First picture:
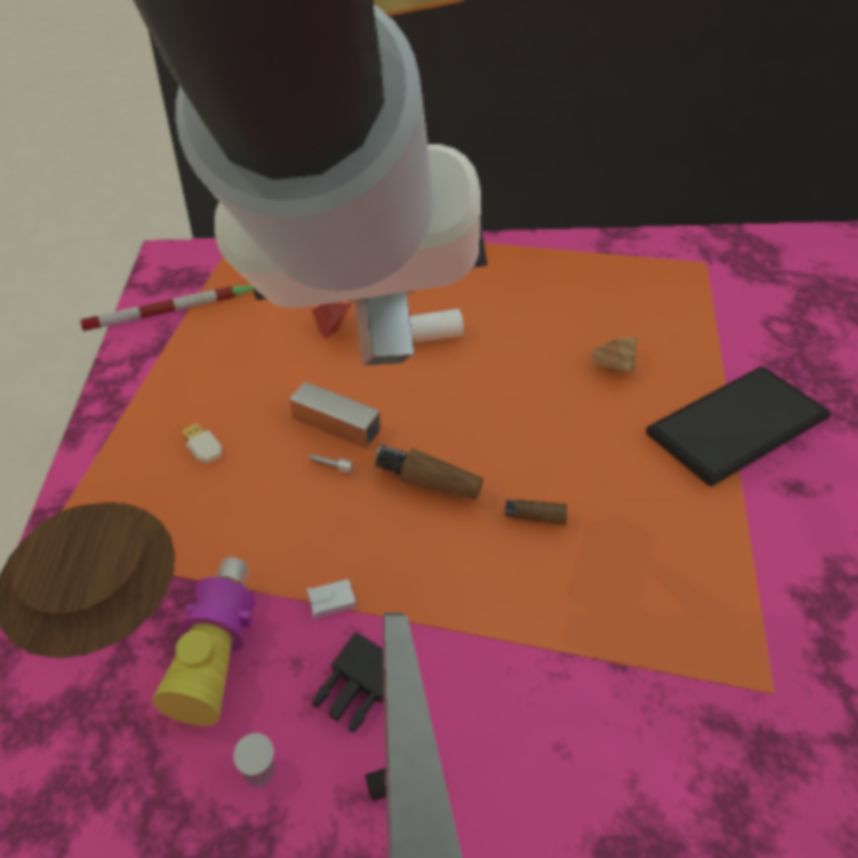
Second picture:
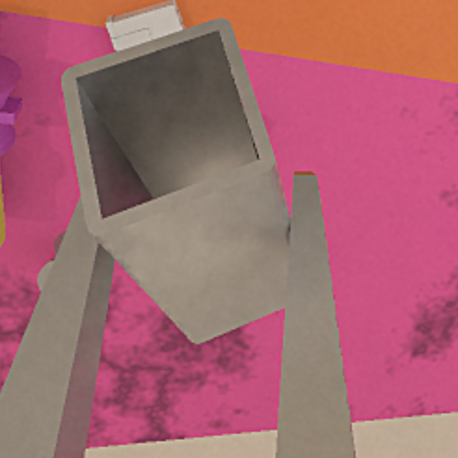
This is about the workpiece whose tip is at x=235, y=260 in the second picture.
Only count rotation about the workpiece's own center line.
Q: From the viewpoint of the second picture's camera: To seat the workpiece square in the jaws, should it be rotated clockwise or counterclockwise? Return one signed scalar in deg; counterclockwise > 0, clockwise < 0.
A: -22

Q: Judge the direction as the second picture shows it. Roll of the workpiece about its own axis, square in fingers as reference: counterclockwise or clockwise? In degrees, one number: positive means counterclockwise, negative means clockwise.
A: 22

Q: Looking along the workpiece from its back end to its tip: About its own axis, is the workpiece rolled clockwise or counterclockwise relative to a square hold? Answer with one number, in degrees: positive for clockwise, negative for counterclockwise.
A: -22

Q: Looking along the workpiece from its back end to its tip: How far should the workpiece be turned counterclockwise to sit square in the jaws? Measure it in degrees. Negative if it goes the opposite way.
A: -22
